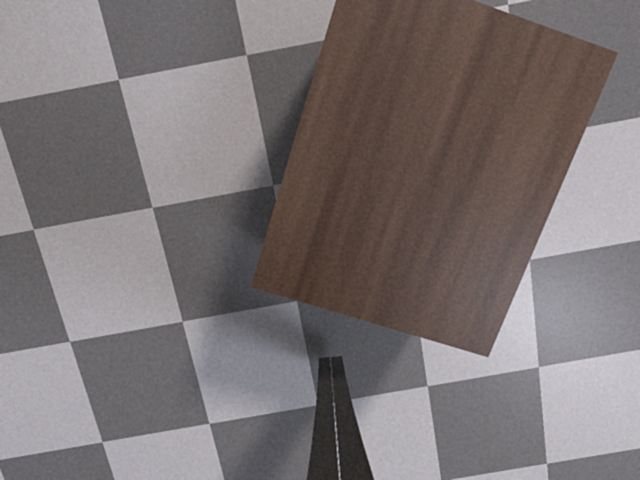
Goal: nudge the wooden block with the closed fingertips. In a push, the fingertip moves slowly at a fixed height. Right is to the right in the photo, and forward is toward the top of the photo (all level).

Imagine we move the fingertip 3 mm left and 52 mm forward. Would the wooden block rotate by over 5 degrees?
Yes

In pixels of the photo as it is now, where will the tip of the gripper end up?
[321, 202]

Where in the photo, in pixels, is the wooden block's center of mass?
[404, 172]

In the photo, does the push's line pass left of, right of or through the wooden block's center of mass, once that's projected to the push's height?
Left of it
